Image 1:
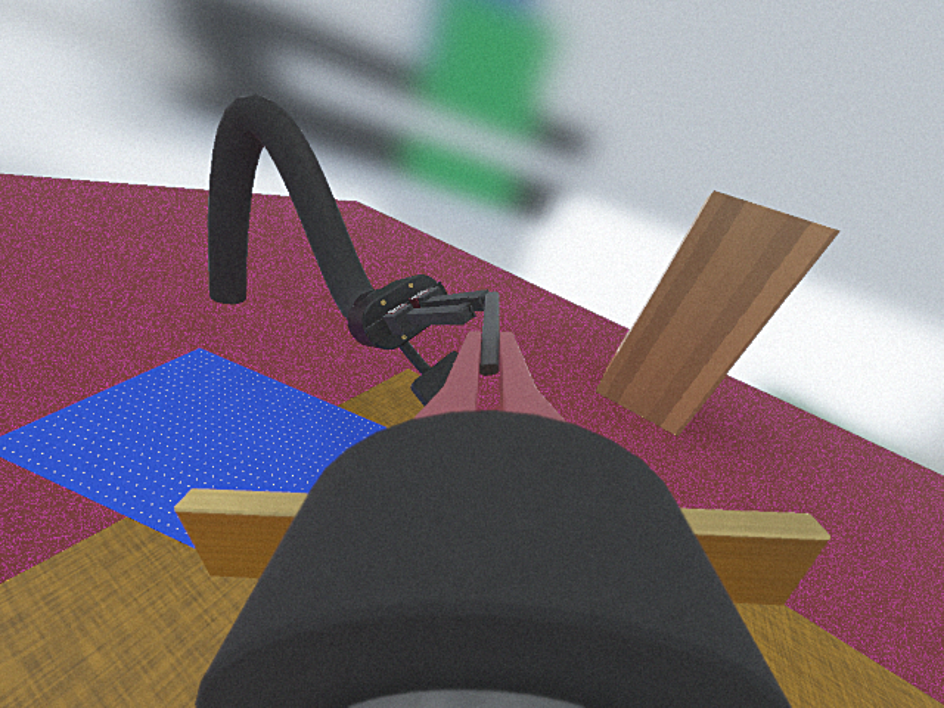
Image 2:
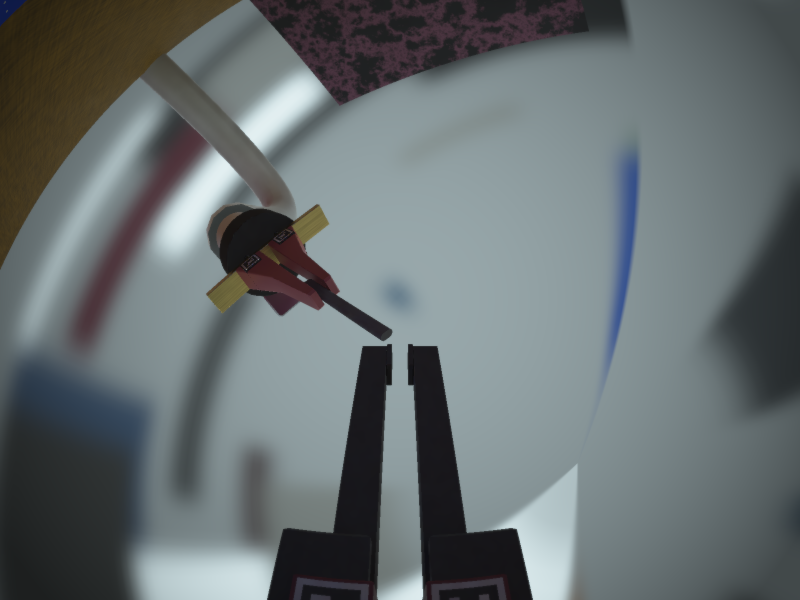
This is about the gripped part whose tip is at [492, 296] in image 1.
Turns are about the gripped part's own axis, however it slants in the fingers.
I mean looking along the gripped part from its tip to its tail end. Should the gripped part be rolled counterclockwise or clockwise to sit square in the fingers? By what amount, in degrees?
13 degrees counterclockwise
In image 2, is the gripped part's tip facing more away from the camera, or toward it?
toward
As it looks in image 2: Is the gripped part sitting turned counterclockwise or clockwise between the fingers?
clockwise
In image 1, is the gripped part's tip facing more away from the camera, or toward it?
away
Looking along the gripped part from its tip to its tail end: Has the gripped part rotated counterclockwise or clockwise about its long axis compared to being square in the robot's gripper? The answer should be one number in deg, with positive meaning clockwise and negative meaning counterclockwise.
13
